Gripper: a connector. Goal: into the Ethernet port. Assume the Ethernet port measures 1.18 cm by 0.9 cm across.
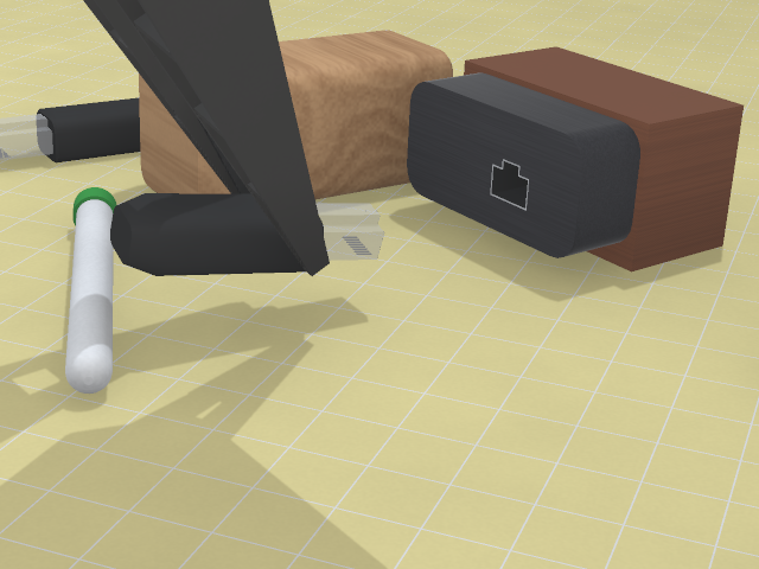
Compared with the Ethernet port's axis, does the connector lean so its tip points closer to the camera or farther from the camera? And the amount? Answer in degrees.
5° closer
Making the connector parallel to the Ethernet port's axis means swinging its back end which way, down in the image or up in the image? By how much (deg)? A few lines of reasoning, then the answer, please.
Tip at [369, 231]
50 mm back along its center line: [143, 234]
If it were straight, that would be at [158, 279]
The difference has a component of 47.7 px up in the image
At about 5.22 px/mm, that's 47.7 / 5.22 = 9.1 mm
Its back end leans asin(9.1 / 50) = 10° that way, so its tip points down in the image
Answer: 10° down
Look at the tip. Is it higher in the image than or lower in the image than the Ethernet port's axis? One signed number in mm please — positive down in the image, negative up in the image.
+2.9
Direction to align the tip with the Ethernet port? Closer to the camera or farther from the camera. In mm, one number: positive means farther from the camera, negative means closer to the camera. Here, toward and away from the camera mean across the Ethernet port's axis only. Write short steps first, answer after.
Tip at [369, 231], Ethernet port at [509, 187]
Gap along the axis ≈ 43.5 mm
Pushed straight in, it lands at [523, 197]
Its miss has a component of 11.3 px closer to the camera
Scale that way ≈ 2.87 px/mm
Offset = 11.3 / 2.87 = 3.9 mm
Answer: +3.9
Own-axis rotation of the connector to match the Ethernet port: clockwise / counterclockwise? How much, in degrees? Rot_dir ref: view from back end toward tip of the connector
11° counterclockwise
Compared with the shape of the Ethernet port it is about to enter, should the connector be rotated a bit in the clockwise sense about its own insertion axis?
No
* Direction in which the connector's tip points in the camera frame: [0.87, -0.03, 0.49]
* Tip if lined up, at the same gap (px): [356, 220]
